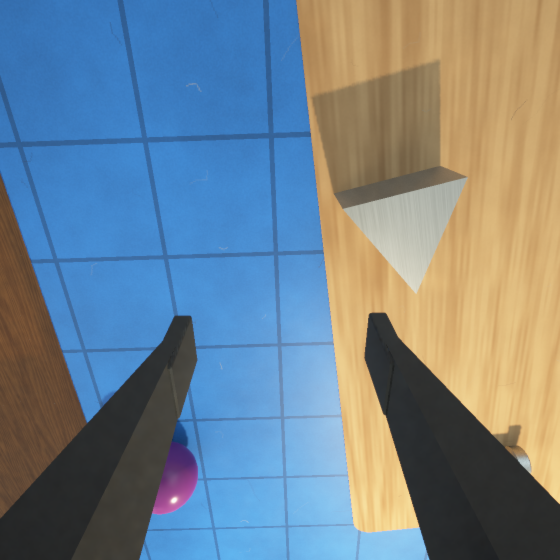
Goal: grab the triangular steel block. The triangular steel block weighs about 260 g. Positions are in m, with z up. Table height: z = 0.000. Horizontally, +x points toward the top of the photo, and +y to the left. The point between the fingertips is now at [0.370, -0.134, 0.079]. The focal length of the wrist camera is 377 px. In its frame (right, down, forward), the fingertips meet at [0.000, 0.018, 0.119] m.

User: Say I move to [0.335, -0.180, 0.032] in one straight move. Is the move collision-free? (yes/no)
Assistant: yes
